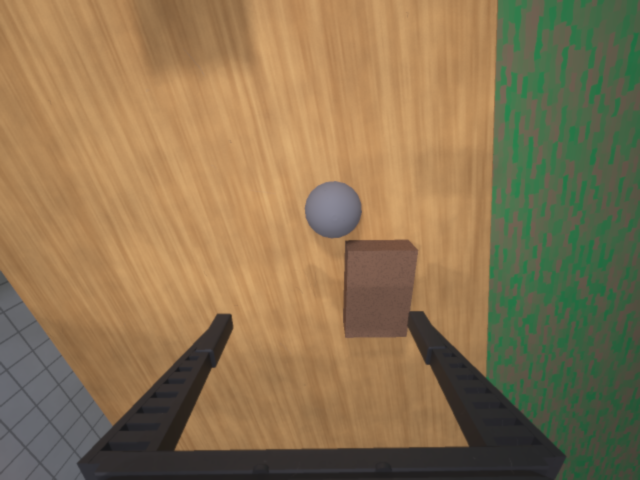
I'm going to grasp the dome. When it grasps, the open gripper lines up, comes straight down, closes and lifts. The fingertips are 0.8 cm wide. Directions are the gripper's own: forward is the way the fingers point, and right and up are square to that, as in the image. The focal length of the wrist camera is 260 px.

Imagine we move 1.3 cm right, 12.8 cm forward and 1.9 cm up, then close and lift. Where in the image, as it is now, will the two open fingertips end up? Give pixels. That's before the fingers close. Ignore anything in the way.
(282, 223) and (382, 222)

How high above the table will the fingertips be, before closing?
0.7 cm

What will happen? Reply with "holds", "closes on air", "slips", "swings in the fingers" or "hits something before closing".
holds
